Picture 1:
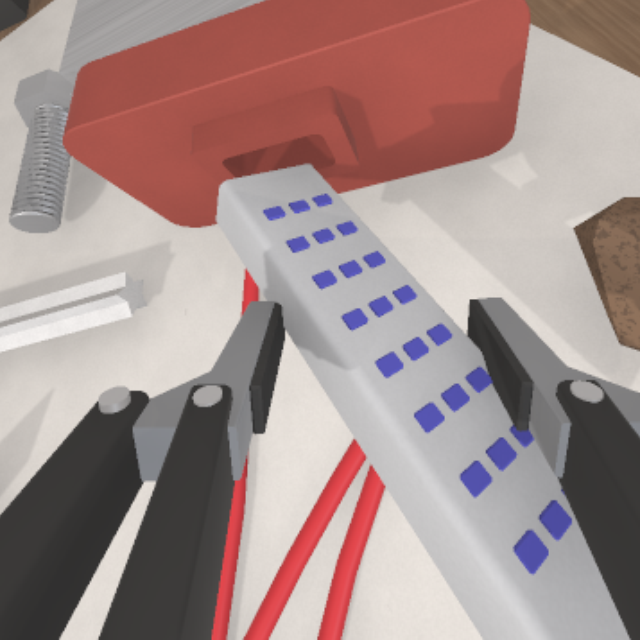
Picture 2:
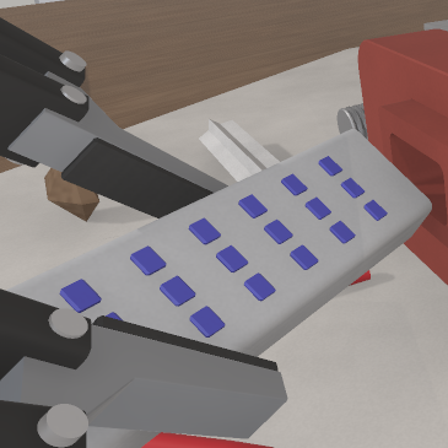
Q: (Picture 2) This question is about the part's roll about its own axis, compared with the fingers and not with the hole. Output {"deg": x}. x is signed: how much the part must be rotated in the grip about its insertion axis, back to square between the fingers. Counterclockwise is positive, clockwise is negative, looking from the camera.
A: {"deg": 19}

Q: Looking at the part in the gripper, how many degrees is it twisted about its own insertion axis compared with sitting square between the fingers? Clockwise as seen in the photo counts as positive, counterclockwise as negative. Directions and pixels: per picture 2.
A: 19°

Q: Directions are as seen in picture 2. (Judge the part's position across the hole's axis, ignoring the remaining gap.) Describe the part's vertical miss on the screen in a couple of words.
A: Too far up

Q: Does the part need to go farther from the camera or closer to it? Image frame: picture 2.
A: Closer to the camera, by 6.5 mm.

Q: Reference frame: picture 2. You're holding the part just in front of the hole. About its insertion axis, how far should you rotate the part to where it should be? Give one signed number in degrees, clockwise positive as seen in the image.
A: -37°

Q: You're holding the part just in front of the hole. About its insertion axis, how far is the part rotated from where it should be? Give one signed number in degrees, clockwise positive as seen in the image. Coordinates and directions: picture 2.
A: +37°

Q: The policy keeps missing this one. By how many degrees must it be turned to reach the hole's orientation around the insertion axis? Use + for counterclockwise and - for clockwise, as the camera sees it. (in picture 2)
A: 37°

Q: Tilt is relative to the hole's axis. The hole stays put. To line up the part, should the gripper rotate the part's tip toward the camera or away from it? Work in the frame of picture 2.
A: Rotate the tip 27° toward the camera.

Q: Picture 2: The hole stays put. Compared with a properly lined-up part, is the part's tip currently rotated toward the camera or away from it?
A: The tip is rotated 27° away from the camera.

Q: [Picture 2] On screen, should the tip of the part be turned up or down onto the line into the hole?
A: down
